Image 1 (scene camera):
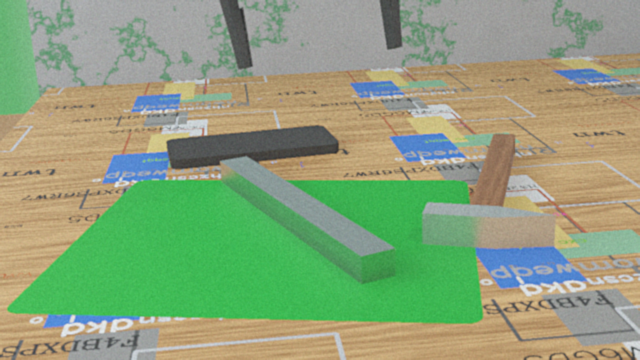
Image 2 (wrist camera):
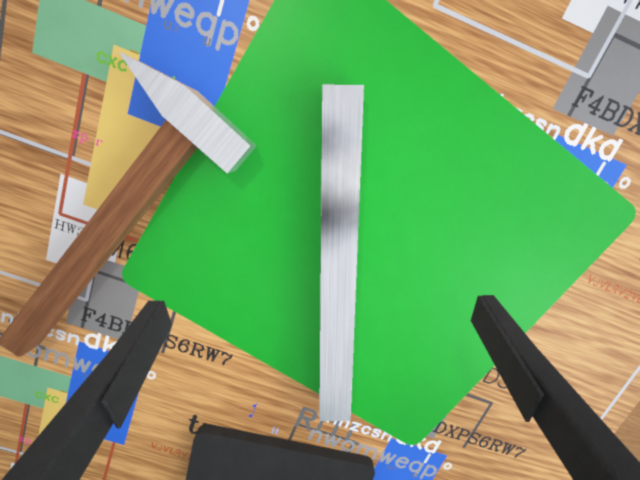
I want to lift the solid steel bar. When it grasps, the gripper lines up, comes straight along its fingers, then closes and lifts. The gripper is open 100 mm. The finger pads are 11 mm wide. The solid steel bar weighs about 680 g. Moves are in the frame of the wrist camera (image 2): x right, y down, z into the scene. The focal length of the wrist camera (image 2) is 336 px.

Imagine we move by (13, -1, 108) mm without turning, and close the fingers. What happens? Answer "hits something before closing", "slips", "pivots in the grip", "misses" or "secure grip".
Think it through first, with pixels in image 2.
Open fingertips: (263, 275) and (417, 273)
Their height above the table: 12 mm
Way in: clear.
The fingers overlap it by 7 mm from their tips.
Width at the pads: 22 mm
Once gripped, the pads press on it head-on.
Weight: about 680 g
Center of mass: (337, 272)
The pads can hold that.
Answer: secure grip
